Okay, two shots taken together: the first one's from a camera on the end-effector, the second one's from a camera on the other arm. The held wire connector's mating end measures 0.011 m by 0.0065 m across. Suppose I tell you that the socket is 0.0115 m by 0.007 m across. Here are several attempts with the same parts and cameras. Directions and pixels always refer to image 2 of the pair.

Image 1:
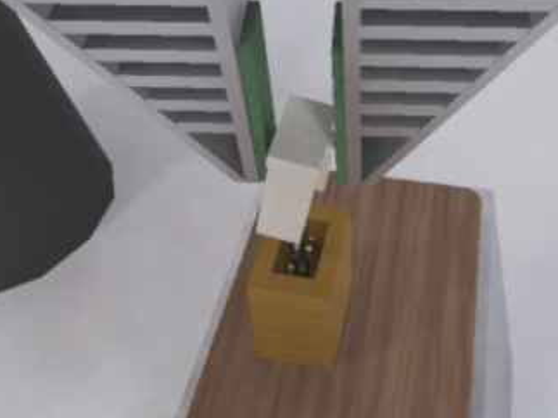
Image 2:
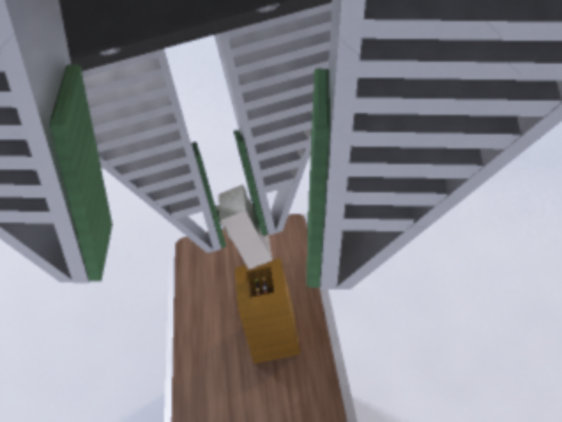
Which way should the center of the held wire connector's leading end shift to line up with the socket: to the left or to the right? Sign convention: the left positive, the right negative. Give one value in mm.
+1.8

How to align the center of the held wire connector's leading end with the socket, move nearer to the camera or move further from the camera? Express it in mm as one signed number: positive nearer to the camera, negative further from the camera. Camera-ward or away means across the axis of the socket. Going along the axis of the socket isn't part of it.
+0.4
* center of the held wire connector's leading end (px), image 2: (259, 253)
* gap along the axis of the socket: 8.9 mm

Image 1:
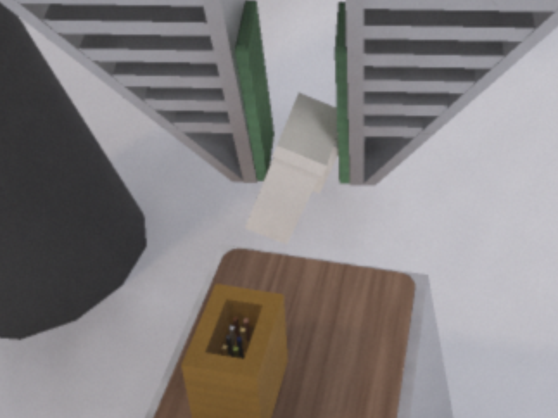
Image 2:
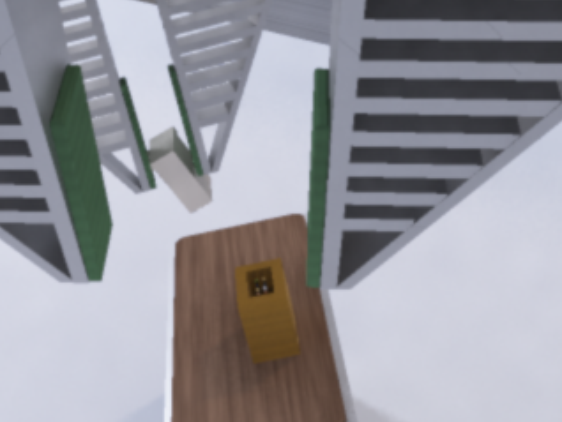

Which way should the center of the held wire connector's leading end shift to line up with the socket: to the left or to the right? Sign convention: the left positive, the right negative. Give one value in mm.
-8.7
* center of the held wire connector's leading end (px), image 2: (201, 196)
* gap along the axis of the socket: 29.9 mm

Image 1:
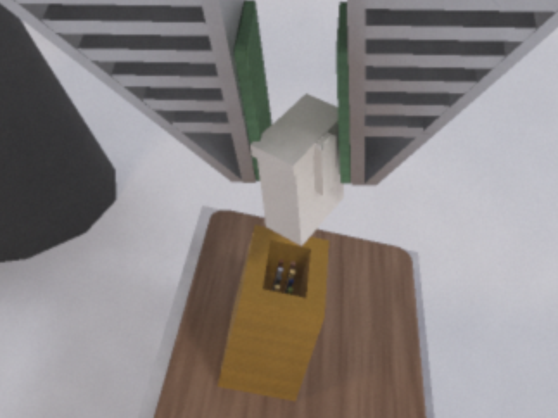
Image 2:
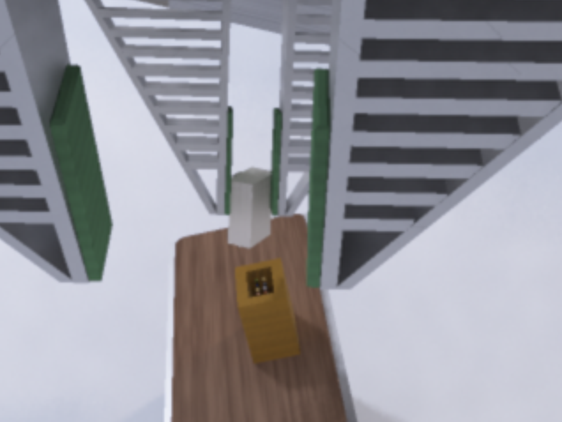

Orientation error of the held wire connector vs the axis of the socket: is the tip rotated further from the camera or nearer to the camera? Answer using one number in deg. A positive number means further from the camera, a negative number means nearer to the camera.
-10

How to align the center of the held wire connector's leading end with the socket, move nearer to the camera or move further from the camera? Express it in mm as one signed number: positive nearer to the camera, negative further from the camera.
+1.7
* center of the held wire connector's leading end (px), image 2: (249, 239)
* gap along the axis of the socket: 13.0 mm

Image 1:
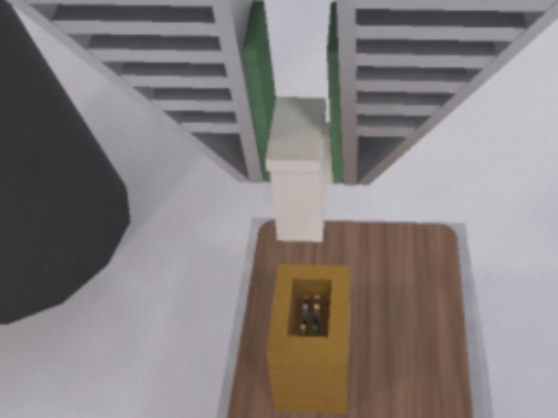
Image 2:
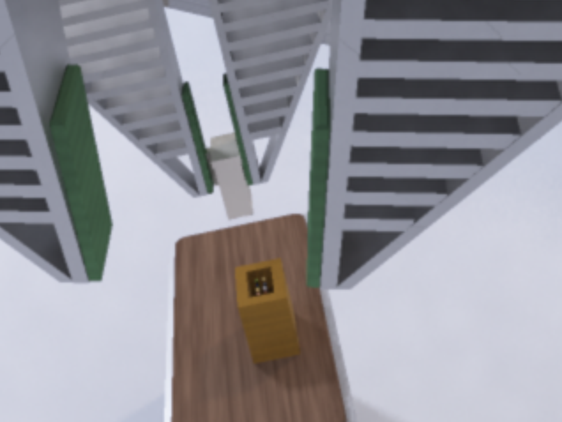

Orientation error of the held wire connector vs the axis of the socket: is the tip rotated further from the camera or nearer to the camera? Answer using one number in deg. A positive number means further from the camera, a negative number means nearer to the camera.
0

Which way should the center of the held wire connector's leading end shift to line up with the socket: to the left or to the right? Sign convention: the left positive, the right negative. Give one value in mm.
0.0

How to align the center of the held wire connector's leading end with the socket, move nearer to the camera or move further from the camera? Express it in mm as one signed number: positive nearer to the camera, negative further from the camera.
0.0
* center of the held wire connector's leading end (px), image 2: (240, 206)
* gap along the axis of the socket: 24.7 mm

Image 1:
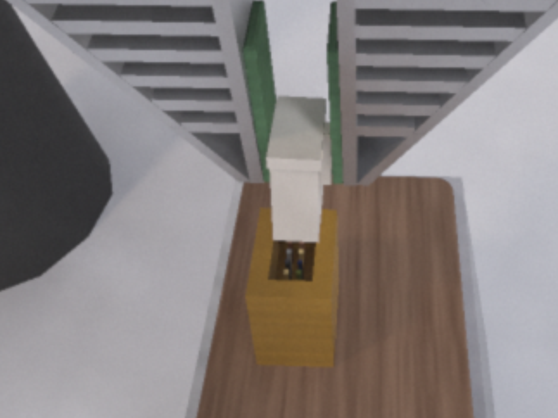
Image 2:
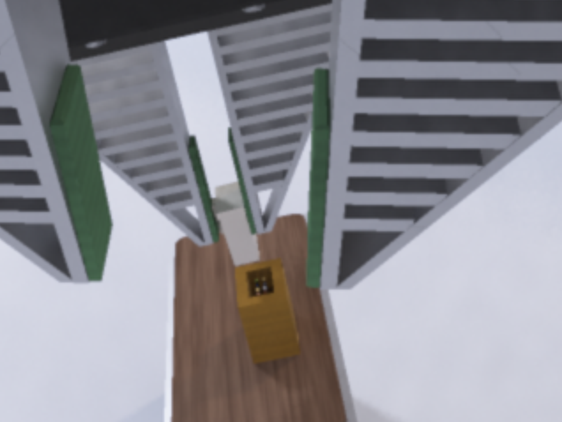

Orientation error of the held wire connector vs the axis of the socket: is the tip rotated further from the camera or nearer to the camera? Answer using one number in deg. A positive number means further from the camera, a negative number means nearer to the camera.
+1

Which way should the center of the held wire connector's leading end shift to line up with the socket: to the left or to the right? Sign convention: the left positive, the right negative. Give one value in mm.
-1.4

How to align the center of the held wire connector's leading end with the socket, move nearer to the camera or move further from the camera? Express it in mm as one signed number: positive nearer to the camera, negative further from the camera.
+1.0
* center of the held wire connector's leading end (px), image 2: (246, 251)
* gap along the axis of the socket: 10.1 mm
